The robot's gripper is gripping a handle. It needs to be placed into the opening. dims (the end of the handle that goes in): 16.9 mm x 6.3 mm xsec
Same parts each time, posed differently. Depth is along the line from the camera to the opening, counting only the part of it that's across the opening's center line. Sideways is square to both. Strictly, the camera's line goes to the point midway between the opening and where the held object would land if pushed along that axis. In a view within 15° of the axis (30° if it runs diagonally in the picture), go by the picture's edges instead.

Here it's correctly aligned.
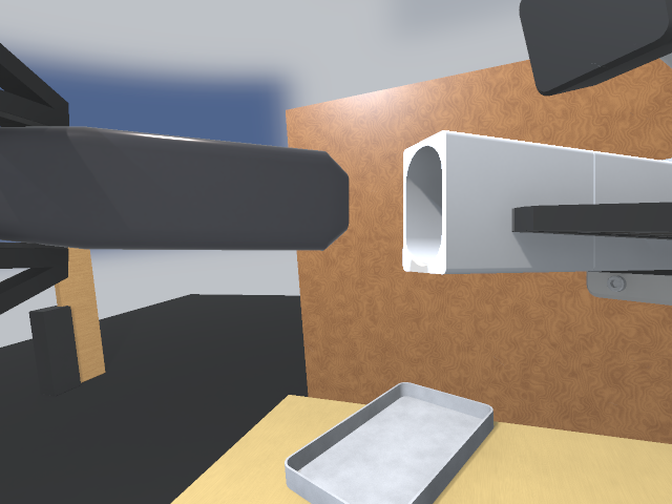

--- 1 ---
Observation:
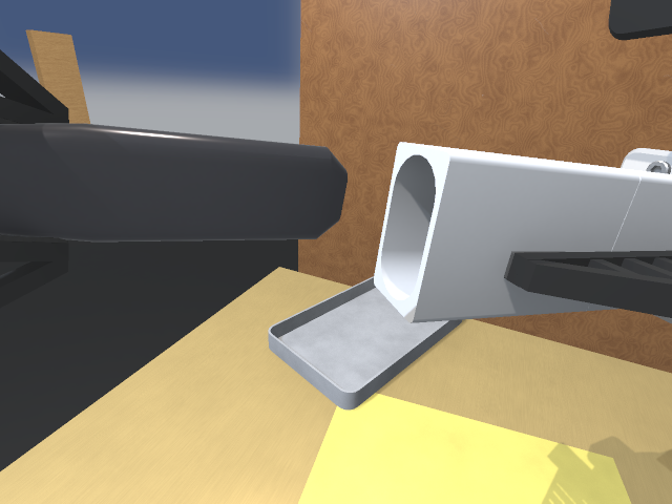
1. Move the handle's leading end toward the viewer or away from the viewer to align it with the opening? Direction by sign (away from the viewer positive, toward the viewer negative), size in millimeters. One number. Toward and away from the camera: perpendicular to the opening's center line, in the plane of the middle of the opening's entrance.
-14.2

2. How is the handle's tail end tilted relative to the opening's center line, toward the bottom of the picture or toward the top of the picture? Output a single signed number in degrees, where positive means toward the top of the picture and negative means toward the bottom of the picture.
-1

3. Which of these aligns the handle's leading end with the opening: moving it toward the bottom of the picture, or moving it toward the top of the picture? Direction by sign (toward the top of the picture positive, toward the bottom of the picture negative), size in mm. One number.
-5.2

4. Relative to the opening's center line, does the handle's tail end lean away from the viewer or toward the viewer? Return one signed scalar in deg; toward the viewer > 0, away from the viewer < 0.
4

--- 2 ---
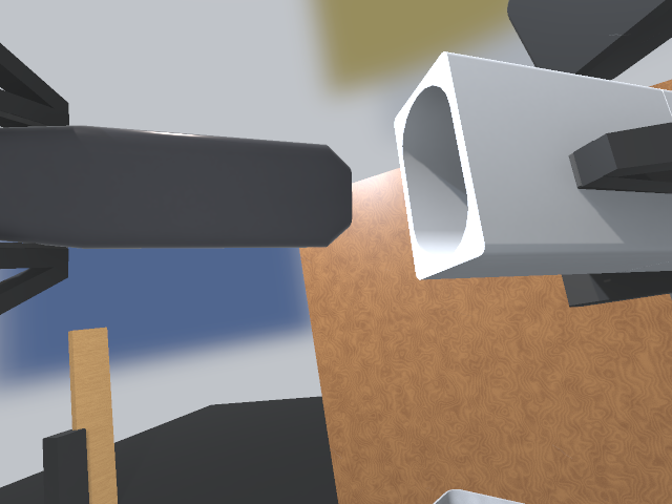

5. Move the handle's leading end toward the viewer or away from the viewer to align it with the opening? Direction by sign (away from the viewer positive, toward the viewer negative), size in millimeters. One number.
-17.6

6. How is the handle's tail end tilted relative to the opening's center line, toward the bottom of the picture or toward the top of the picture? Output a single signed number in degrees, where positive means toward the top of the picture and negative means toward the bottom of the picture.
0

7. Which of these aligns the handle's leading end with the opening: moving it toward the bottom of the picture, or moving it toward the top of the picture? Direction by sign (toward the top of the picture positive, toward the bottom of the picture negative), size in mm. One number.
4.0

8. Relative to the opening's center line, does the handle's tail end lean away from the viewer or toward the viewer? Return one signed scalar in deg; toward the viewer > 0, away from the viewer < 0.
0

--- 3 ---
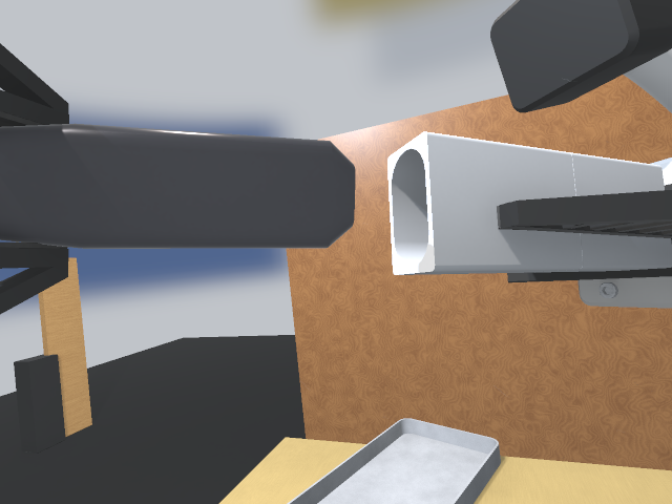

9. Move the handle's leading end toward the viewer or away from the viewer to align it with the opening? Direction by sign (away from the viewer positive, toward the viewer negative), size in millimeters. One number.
5.7

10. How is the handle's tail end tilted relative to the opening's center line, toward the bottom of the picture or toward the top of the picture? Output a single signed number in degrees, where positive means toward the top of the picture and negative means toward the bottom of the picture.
-2

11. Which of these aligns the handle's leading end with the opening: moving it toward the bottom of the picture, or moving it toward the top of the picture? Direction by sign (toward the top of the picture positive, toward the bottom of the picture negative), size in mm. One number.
-1.5

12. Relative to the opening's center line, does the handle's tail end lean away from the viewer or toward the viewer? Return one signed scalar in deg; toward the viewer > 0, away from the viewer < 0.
-7

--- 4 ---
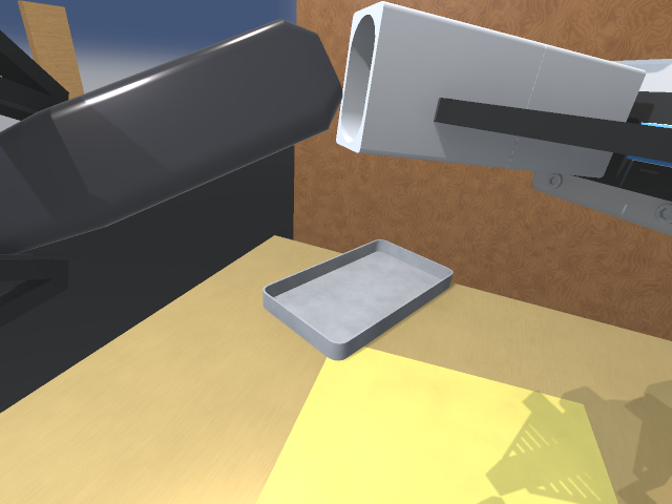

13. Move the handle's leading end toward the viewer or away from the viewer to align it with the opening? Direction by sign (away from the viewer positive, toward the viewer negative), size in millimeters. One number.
14.6

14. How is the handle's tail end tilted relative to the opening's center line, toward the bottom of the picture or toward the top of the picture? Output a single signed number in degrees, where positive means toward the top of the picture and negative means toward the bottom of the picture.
-28

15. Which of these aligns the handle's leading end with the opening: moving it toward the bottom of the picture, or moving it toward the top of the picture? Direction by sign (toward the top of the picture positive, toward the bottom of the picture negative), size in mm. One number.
-1.6

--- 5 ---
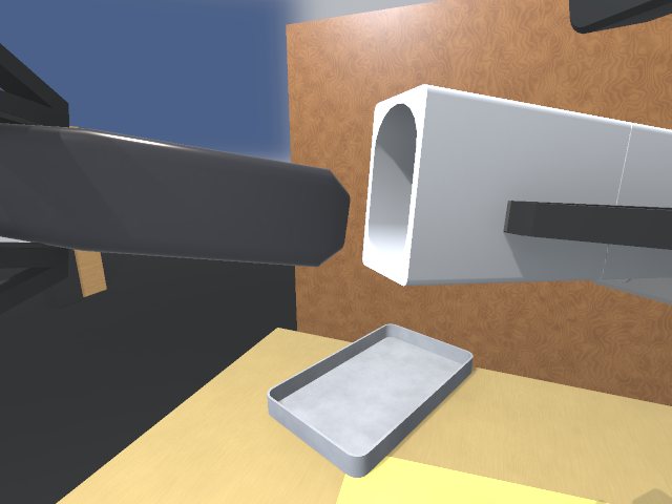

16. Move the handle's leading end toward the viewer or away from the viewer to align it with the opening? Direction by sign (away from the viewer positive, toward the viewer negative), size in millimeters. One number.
-13.7

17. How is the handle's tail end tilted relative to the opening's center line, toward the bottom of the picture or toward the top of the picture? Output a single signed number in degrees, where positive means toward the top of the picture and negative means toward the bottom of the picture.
4

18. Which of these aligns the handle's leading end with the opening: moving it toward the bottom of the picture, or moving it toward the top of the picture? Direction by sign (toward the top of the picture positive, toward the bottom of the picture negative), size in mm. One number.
5.5

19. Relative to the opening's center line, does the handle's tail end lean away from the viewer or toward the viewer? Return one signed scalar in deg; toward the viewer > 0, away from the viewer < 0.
0

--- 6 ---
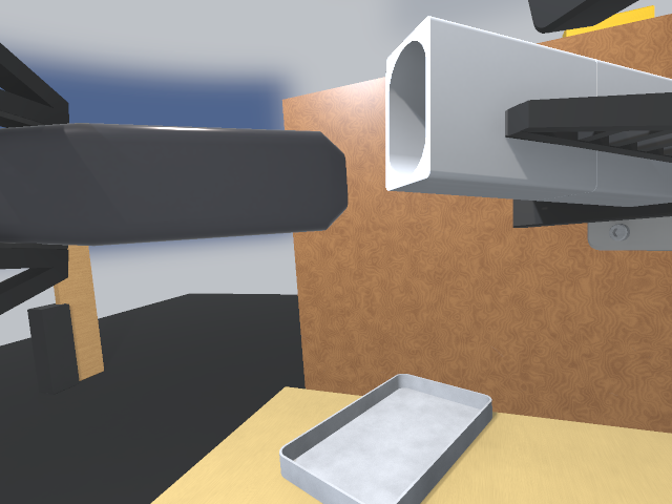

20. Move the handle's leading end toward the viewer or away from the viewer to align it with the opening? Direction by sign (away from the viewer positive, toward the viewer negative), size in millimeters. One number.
-2.2

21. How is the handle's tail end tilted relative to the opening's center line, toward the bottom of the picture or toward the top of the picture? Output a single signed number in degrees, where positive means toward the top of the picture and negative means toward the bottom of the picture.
-4

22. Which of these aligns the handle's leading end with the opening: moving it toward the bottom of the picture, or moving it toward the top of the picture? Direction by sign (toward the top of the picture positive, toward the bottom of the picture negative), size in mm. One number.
12.7

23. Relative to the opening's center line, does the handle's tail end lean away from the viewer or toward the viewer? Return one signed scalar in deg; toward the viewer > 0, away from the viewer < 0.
3

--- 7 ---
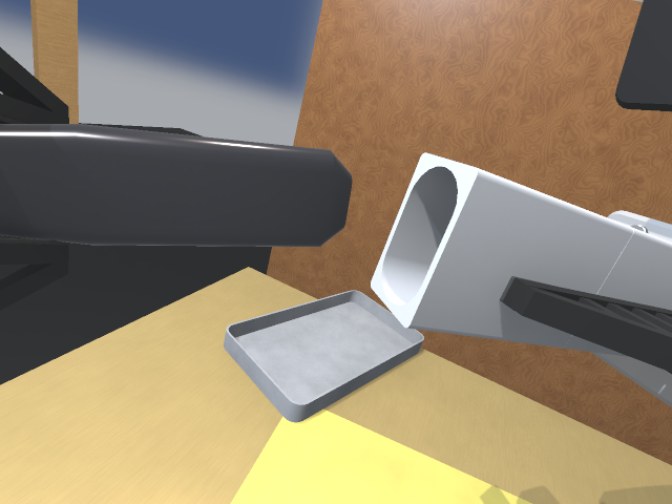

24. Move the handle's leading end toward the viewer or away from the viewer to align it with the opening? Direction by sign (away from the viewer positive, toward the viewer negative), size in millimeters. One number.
-11.6

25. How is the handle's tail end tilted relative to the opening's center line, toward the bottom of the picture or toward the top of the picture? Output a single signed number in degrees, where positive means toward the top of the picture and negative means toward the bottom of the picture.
-11

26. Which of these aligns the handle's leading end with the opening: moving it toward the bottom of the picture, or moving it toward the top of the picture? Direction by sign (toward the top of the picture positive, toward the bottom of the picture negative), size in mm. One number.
-2.7

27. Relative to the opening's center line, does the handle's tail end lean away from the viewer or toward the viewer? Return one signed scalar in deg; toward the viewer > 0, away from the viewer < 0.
-2
